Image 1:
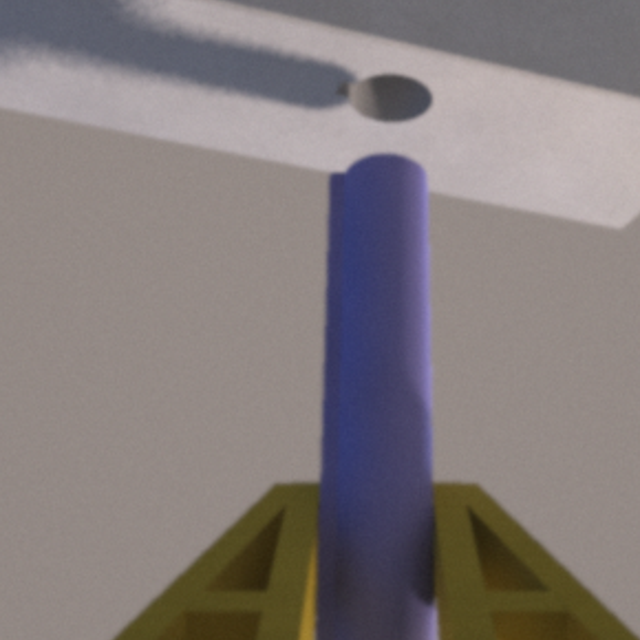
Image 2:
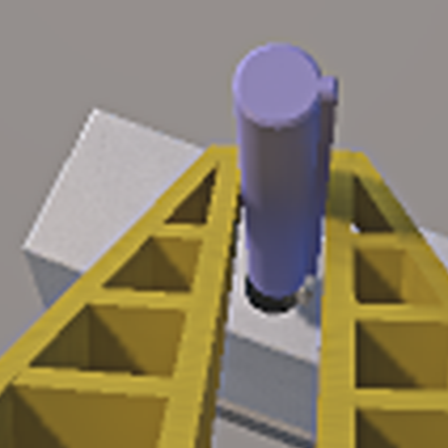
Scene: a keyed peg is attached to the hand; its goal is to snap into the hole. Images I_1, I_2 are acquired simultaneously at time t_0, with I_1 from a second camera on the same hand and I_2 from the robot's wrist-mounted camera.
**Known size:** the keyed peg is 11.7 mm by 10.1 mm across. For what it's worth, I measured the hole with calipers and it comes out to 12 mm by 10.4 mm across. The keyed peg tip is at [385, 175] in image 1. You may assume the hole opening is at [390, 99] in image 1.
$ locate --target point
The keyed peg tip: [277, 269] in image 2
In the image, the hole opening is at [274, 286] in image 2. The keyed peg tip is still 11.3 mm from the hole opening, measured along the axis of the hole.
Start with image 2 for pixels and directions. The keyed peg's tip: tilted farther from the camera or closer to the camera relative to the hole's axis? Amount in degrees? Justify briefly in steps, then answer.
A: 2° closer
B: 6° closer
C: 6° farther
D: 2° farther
If it were straight, the keyed peg would be seen about 20° from end-on
It's seen about 14° from end-on
Its tail end leans 20 - 14 = 6° closer to the camera, so its tip points farther from the camera
Answer: C
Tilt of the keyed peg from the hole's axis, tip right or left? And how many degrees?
Right, 1°
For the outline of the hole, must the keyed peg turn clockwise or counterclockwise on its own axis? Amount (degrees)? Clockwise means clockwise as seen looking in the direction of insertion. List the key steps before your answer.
Across its tip, its midline runs from [246, 267] to [309, 270]
Matched to the hole, that would run from [248, 258] to [307, 280]
So it's rolled about 18° counterclockwise
Answer: Clockwise, 18°
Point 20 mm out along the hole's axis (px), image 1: [385, 243]
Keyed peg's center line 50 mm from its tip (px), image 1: [384, 584]
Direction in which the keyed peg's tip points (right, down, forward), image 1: [0.01, -0.89, 0.45]
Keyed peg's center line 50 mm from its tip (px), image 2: [278, 181]
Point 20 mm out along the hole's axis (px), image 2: [278, 246]
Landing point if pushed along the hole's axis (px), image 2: [275, 290]
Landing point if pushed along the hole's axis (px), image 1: [388, 95]
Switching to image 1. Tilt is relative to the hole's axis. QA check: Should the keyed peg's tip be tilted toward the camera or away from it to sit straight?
The tip should be tilted 6° toward the camera.
